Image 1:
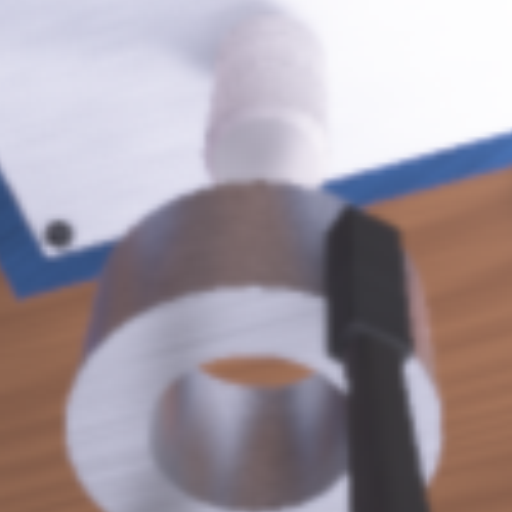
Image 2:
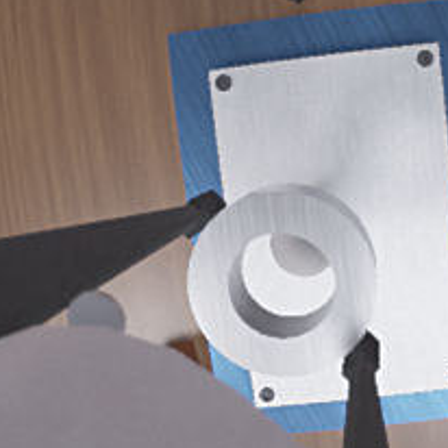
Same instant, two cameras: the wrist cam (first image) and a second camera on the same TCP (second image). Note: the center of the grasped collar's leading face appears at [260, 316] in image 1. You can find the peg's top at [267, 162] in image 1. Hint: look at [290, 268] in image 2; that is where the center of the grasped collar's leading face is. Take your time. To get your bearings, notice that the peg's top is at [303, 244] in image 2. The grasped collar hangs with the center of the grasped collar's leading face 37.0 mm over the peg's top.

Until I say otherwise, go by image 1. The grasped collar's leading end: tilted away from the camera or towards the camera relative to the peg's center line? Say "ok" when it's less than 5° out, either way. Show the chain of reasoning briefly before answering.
If it were straight, the grasped collar would be seen about 43° from end-on
It's seen about 42° from end-on
Its back end leans 43 - 42 = 1° towards the camera, so its leading end points away from the camera
Answer: ok
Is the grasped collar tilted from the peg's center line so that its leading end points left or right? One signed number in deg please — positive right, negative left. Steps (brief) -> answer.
Leading end at [260, 316]
20 mm back along its center line: [254, 428]
If it were straight, that would be at [254, 429]
The difference has a component of 0.4 px right
At about 7.82 px/mm, that's 0.4 / 7.82 = 0.1 mm
Its back end leans asin(0.1 / 20) = 0° that way
Answer: 0
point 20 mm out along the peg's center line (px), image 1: [262, 238]
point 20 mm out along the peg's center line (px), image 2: [296, 256]
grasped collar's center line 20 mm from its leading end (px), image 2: [281, 285]
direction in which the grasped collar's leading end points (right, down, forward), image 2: [0.00, -0.13, 0.99]
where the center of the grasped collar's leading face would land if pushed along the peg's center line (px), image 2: [303, 245]
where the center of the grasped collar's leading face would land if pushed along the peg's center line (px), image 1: [268, 162]
